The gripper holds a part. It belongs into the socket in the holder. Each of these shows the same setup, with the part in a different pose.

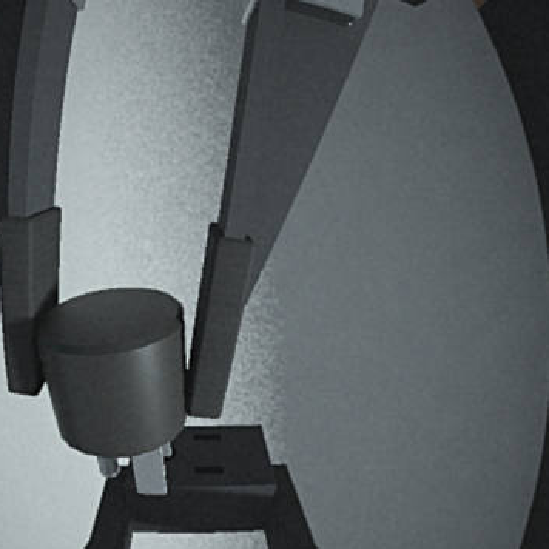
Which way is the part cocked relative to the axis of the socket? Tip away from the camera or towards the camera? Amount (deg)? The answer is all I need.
1 deg towards
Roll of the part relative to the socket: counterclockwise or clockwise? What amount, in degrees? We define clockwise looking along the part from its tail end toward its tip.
2 deg clockwise
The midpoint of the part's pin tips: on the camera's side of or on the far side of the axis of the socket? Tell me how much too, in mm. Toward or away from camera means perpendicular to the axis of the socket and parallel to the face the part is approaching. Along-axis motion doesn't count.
7.5 mm to the camera's side
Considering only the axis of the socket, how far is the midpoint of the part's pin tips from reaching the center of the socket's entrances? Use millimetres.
1.4 mm

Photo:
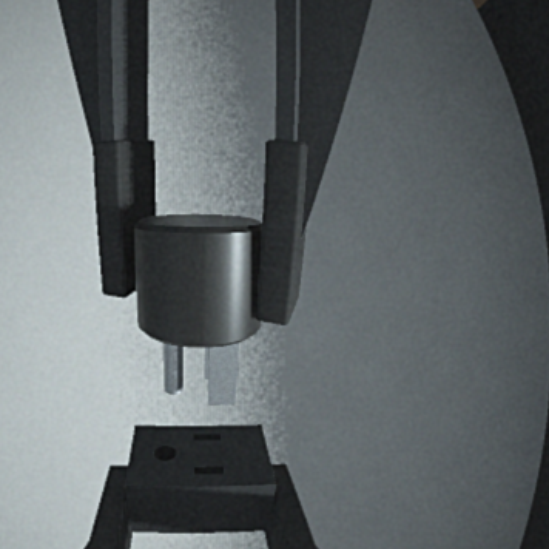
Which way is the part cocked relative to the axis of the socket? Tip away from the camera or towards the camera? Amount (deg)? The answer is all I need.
3 deg towards
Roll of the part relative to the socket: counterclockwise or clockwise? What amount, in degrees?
2 deg counterclockwise
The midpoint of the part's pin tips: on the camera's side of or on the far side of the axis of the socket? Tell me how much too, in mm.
5.4 mm to the far side
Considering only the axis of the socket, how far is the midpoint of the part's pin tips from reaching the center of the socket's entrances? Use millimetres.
15.9 mm

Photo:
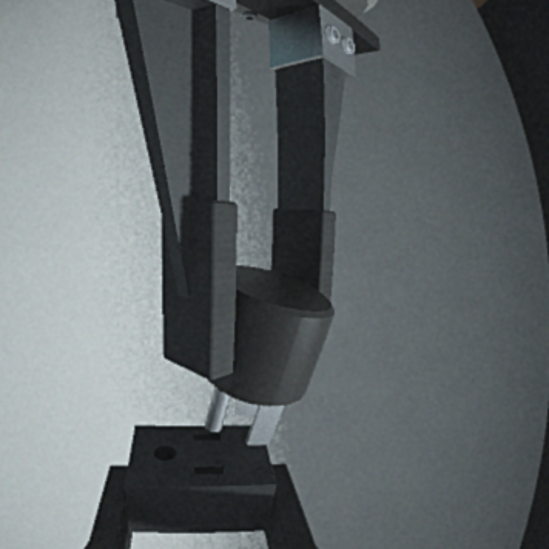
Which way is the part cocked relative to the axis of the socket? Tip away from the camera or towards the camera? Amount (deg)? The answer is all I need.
1 deg towards
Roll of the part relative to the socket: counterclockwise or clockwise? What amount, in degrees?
9 deg counterclockwise
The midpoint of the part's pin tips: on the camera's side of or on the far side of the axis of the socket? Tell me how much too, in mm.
9.0 mm to the far side
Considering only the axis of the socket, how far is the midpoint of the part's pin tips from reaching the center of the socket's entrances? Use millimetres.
1.7 mm

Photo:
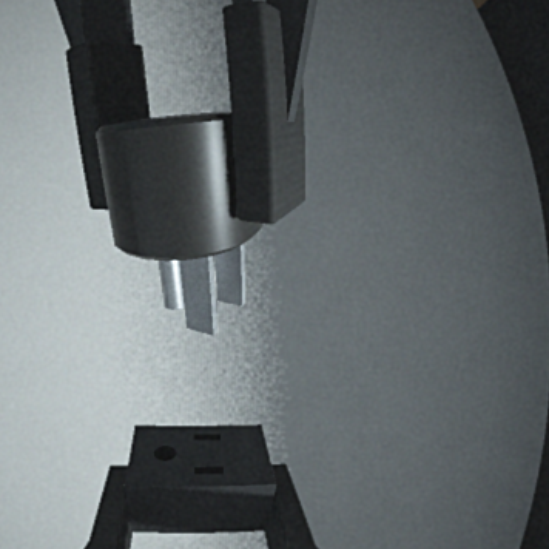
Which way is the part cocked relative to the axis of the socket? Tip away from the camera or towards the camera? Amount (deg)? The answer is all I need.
8 deg away
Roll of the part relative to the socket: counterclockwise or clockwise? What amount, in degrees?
34 deg clockwise
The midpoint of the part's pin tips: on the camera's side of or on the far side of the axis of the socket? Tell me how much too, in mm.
4.3 mm to the far side
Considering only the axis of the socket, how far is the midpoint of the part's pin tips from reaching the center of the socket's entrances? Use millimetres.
37.3 mm

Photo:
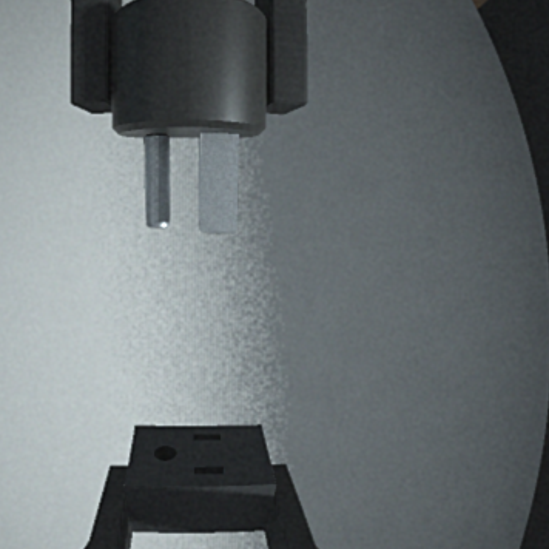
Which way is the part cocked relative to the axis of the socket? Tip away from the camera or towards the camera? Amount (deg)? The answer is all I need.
0 deg
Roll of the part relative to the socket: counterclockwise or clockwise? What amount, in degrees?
0 deg
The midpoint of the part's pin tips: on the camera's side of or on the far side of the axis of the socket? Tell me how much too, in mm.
0.0 mm
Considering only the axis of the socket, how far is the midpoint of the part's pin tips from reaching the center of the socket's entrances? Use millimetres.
56.5 mm

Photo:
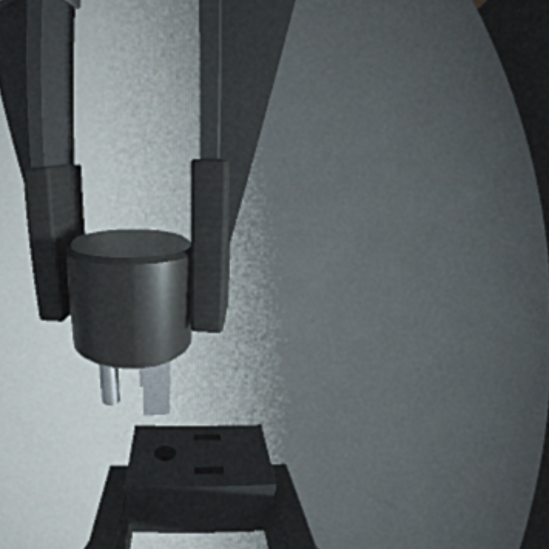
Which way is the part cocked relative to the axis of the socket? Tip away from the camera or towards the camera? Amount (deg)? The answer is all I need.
1 deg away
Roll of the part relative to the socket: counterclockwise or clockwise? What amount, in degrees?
10 deg counterclockwise
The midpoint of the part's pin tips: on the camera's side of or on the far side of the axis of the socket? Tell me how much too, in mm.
8.6 mm to the far side
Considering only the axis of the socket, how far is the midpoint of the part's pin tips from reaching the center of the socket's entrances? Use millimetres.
11.4 mm
